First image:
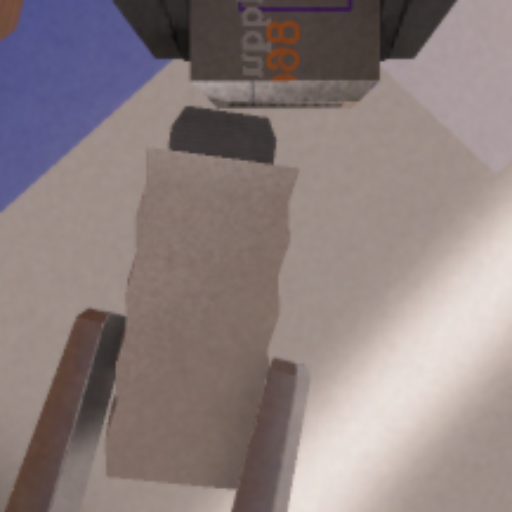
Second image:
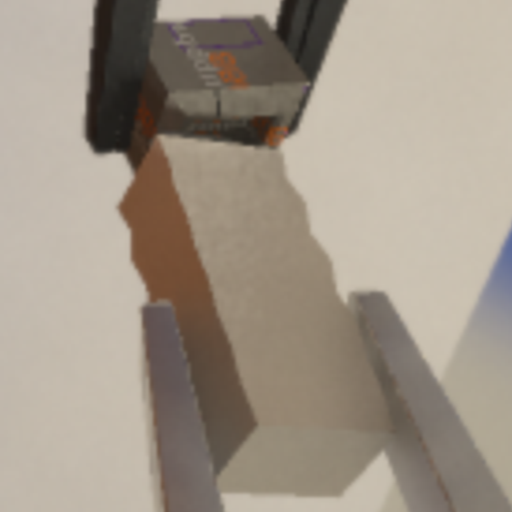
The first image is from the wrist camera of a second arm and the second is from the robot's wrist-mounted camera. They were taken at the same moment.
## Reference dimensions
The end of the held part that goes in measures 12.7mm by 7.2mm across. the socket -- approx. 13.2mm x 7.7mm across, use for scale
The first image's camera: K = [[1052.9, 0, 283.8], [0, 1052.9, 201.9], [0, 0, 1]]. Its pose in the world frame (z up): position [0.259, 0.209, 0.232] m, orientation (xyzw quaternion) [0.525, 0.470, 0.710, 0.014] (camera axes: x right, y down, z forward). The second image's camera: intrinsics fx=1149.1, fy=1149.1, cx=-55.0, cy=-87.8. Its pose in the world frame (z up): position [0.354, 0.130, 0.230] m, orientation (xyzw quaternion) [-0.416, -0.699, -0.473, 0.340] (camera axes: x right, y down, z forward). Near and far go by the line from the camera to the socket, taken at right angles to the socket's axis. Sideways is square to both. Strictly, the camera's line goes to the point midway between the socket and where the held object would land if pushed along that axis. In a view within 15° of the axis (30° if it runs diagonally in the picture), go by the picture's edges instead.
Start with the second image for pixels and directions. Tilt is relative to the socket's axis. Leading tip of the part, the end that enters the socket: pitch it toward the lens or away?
Toward the lens
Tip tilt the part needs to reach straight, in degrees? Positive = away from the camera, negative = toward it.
-4°
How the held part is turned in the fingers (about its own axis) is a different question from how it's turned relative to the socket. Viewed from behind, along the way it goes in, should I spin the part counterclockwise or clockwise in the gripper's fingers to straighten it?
counterclockwise
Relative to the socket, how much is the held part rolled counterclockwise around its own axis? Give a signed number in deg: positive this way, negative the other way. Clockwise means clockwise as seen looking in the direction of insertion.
-7
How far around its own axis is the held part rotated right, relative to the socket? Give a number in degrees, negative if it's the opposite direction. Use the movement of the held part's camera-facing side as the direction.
7
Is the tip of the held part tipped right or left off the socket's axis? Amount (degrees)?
7 degrees right
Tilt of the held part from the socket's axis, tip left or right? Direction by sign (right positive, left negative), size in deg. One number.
7
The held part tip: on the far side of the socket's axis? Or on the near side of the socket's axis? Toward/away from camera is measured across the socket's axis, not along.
Near side
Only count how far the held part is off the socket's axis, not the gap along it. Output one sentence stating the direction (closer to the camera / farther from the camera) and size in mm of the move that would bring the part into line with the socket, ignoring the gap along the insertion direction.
Move it 4.5 mm farther from the camera.
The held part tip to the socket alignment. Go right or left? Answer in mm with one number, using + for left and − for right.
-5.7
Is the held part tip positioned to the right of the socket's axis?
No
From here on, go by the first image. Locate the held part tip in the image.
(225, 112)
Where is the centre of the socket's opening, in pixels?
(284, 104)
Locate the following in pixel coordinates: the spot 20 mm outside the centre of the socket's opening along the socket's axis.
(284, 265)
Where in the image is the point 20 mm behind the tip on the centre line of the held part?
(203, 271)
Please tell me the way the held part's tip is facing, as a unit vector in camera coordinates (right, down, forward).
[0.14, -0.99, -0.03]
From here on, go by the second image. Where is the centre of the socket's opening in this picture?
(229, 140)
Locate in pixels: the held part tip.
(187, 148)
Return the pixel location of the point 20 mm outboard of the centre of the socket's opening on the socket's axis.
(297, 256)
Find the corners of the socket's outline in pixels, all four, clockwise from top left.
(195, 125), (279, 117), (262, 155), (180, 163)
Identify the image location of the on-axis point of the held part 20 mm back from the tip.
(230, 269)
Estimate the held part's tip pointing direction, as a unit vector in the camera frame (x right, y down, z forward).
[-0.11, -0.59, 0.80]
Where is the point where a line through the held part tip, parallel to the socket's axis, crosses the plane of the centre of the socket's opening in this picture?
(184, 143)
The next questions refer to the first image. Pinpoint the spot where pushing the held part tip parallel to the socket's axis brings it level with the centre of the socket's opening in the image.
(225, 104)
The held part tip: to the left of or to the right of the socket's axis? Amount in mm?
7.3 mm left
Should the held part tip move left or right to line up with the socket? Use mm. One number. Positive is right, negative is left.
7.3
